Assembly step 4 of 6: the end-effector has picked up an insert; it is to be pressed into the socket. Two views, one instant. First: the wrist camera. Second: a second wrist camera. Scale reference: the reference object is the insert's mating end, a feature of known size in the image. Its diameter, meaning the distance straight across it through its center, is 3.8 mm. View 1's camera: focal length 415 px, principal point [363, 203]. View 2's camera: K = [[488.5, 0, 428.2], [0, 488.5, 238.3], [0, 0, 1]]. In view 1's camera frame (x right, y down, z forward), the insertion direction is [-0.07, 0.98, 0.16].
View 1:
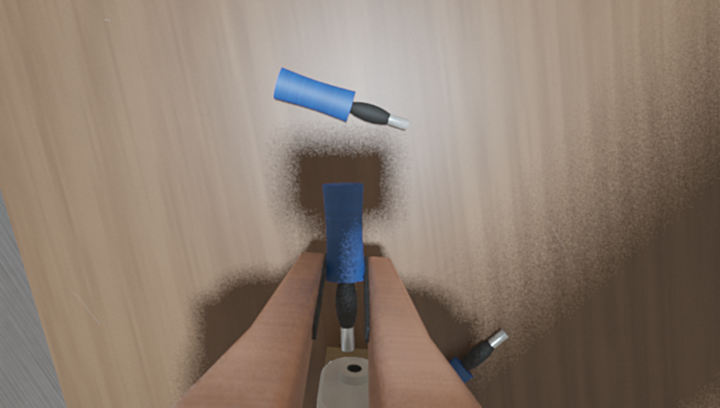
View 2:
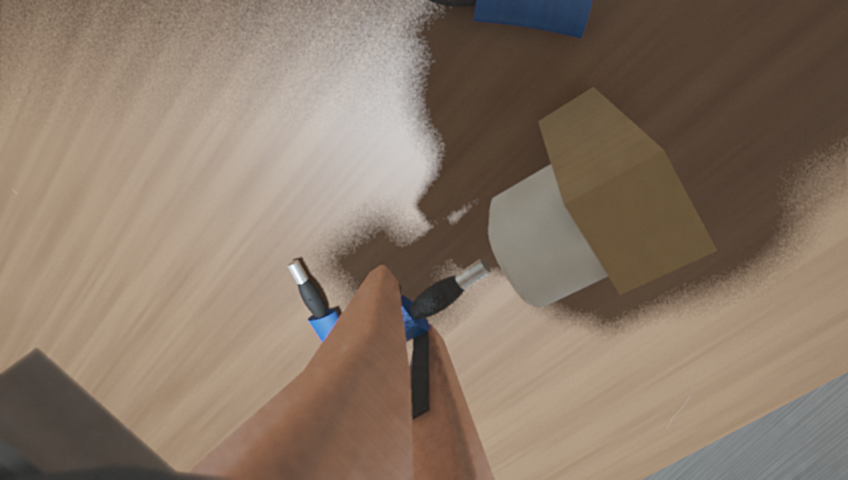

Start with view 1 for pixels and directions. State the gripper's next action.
Tilt the insert's back end 5.6° right, pivoting on its tip. Shift the insert 2 mm right and 1 mm toward the camera. Then slide it straight in.

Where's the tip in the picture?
[347, 348]

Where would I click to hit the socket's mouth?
[354, 368]

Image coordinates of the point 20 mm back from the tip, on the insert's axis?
[345, 282]

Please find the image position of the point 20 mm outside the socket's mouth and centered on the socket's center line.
[359, 302]

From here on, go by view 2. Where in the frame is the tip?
[485, 265]

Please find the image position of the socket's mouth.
[500, 249]

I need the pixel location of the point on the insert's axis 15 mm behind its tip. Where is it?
[434, 299]

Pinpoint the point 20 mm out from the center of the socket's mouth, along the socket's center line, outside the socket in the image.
[424, 290]

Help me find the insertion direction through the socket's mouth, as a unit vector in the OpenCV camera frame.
[0.81, -0.47, -0.35]

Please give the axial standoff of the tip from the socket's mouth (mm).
5 mm

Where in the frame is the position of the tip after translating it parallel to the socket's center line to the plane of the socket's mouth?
[506, 254]

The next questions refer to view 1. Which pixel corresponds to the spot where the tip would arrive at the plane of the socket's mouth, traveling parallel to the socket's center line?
[346, 365]

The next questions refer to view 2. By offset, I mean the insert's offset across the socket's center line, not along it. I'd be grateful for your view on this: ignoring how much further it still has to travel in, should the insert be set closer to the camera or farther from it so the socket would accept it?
closer

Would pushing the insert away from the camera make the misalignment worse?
Yes
